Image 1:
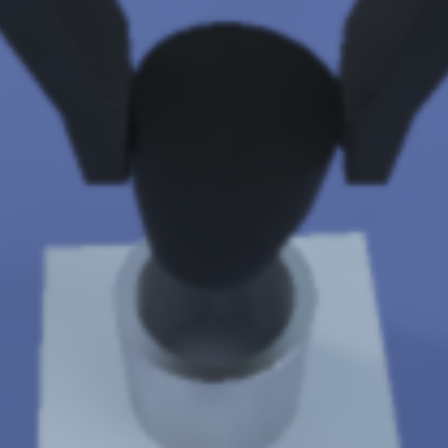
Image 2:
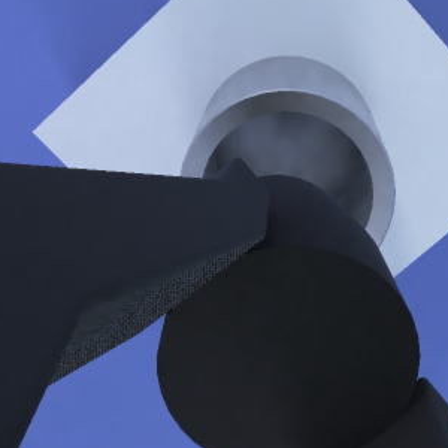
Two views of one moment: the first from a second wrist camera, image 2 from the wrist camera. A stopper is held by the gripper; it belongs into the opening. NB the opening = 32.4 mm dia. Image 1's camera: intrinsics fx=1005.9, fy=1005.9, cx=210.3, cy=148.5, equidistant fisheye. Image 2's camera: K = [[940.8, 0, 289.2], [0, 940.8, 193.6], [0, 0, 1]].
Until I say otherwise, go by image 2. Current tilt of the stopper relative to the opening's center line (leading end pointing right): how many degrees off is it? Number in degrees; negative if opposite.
-3.8
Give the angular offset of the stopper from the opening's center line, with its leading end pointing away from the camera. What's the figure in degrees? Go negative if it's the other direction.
-5.5
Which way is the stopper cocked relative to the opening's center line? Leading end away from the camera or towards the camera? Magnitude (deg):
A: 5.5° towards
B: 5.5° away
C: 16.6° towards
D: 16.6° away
A
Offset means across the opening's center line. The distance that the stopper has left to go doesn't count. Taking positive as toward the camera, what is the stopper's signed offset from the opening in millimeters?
-0.8 mm
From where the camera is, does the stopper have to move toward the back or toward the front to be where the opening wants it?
front
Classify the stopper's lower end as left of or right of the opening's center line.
Left
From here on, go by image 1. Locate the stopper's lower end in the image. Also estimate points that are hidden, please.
x=212, y=232
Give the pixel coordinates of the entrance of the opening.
x=215, y=293
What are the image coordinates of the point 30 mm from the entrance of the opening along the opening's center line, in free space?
x=215, y=205
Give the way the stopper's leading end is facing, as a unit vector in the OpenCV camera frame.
[-0.11, 0.62, 0.77]
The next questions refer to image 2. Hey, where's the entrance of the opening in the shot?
x=286, y=196
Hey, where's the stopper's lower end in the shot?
x=275, y=243
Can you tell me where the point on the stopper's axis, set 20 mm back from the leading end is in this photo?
x=282, y=303
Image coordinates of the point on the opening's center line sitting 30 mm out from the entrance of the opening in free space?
x=286, y=251
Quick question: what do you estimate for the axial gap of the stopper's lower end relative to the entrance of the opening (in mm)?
24.4
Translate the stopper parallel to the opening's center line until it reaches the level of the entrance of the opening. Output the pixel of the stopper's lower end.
x=277, y=200
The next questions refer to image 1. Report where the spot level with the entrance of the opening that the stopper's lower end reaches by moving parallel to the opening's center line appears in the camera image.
x=212, y=301
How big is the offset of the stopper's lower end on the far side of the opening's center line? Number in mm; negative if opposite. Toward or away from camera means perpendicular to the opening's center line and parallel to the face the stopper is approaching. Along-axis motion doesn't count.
-1.9
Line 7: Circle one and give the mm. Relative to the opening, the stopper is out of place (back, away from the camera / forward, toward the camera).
Forward, toward the camera, 1.9 mm
